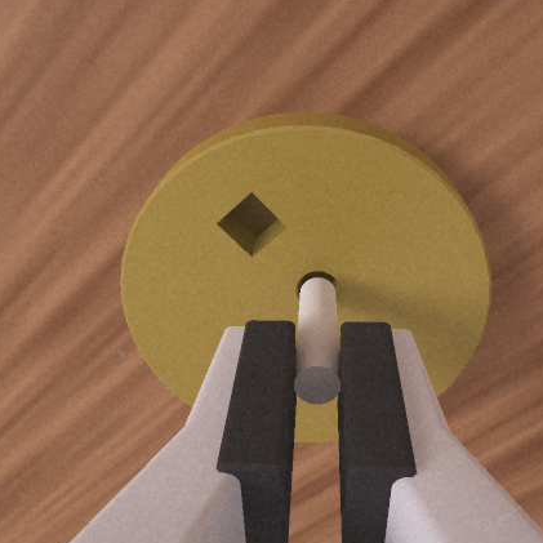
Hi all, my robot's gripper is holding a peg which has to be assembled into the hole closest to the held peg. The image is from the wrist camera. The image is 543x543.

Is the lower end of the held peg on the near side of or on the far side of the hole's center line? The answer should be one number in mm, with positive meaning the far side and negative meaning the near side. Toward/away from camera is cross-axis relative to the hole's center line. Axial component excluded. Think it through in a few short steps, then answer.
Tip at (317, 293), hole at (318, 290)
Gap along the axis ≈ 3.7 mm
Pushed straight in, it lands at (318, 284)
Its miss has a component of 6.6 px to the near side
Scale that way ≈ 4.38 px/mm
Offset = 6.6 / 4.38 = 1.5 mm
So: -1.5
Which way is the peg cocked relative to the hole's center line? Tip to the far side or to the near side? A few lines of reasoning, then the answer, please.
Tip at (317, 293)
20 mm back along its center line: (317, 349)
If it were straight, that would be at (316, 357)
The difference has a component of 7.6 px to the near side
At about 5.01 px/mm, that's 7.6 / 5.01 = 1.5 mm
Its rear end leans asin(1.5 / 20) = 4° that way, so its tip points to the far side
So: Far side
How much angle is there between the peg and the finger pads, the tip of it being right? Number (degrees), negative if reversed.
0
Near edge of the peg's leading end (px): (318, 277)
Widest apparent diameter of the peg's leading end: 35 px
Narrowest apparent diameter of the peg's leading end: 31 px
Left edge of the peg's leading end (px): (300, 293)
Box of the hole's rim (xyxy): [297, 272, 339, 308]
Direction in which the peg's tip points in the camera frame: [0.03, -0.46, 0.89]
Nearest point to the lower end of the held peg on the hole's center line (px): (318, 300)
